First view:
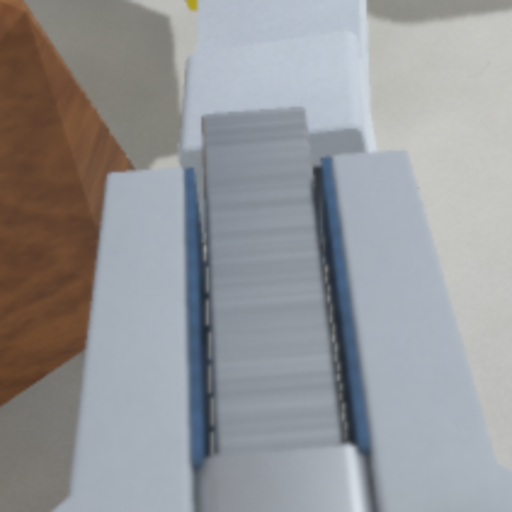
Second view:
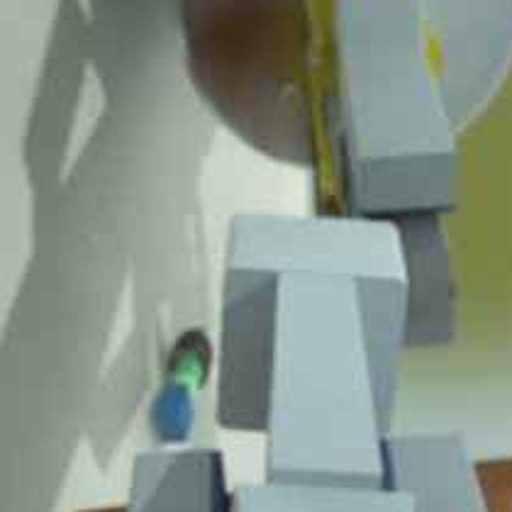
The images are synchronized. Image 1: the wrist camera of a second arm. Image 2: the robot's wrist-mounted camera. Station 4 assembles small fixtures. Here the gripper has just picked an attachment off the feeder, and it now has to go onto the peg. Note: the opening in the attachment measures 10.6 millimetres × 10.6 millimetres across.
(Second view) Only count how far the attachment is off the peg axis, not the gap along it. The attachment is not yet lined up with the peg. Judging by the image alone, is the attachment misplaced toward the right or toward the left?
Toward the left
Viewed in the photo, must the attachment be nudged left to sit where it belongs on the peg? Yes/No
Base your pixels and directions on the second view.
No
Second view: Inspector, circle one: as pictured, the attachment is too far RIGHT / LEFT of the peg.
Left
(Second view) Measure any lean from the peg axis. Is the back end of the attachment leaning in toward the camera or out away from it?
toward
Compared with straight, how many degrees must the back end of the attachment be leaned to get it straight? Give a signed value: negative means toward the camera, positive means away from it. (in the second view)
+4°
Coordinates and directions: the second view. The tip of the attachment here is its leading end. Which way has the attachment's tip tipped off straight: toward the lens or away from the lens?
Away from the lens, by 4°.
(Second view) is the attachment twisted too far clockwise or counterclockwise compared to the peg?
clockwise
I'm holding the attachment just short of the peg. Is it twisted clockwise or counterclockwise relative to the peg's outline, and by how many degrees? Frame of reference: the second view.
Clockwise, 8 degrees.
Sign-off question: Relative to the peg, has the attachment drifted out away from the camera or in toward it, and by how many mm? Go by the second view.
In toward the camera, 4.1 mm
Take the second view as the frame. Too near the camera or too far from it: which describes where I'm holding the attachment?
Too near the camera.
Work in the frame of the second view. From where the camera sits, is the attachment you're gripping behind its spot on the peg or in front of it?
In front
